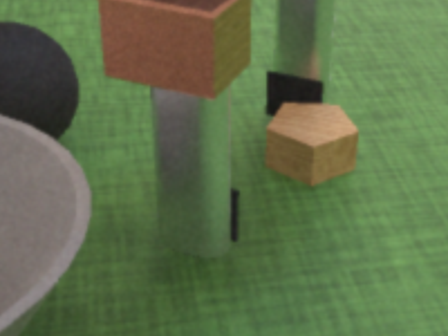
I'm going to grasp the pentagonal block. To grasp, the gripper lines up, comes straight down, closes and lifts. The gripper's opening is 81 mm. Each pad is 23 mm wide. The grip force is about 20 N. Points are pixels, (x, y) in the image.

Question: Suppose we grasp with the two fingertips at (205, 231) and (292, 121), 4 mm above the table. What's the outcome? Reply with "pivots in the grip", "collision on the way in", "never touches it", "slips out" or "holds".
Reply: holds
